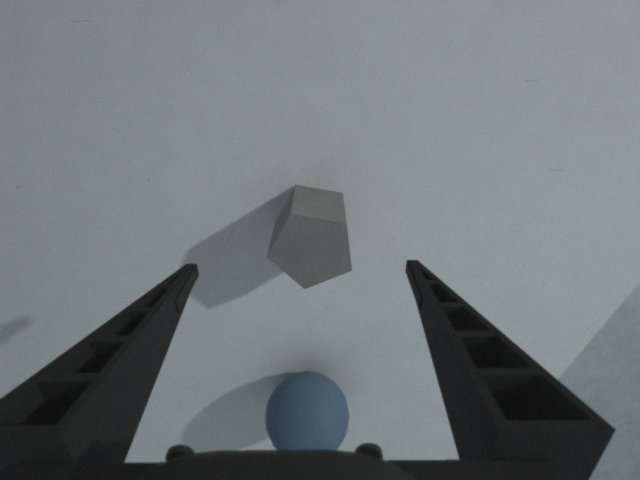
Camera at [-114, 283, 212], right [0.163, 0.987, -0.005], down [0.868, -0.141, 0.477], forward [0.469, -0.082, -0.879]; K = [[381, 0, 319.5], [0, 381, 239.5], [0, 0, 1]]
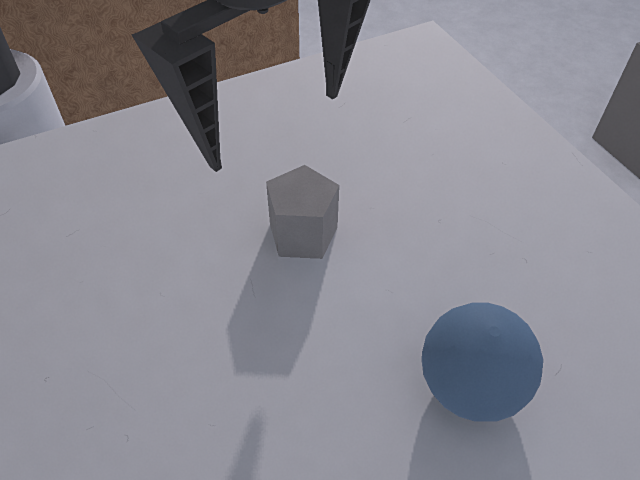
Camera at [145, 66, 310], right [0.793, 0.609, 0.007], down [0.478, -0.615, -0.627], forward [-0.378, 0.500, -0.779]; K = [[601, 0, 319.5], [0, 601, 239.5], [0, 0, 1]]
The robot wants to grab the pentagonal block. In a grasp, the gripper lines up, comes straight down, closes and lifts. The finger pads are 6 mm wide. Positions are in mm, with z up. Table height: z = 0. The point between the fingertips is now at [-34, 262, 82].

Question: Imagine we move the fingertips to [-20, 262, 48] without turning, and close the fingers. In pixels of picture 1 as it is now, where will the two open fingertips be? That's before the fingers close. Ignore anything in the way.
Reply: [226, 254] and [394, 251]

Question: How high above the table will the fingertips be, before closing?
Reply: 48 mm

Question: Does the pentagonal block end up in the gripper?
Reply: No

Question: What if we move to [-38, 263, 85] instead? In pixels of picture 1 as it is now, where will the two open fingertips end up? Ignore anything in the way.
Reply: [195, 264] and [409, 260]

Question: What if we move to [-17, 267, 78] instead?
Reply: [223, 294] and [418, 291]

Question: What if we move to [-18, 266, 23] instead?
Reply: [244, 234] and [394, 231]

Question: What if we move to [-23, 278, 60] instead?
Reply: [251, 257] and [432, 254]

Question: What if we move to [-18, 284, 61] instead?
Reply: [267, 265] and [447, 262]

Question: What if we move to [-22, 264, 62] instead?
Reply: [222, 266] and [404, 263]

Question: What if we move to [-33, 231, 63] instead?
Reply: [146, 256] and [330, 253]
